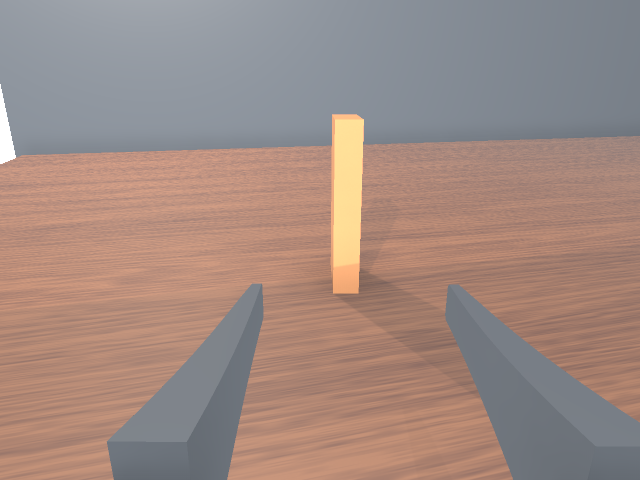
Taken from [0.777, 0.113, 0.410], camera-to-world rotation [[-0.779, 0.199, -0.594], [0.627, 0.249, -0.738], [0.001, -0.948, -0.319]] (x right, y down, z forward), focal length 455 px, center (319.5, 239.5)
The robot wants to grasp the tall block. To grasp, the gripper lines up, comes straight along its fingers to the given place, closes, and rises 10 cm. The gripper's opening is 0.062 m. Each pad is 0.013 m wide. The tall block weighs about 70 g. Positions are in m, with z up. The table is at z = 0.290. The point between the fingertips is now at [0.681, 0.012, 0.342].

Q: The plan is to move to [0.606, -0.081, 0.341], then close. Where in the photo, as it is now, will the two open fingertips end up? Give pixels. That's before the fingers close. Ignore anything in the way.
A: [287, 210] and [393, 211]

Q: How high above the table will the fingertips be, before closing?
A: 0.051 m

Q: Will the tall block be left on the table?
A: No
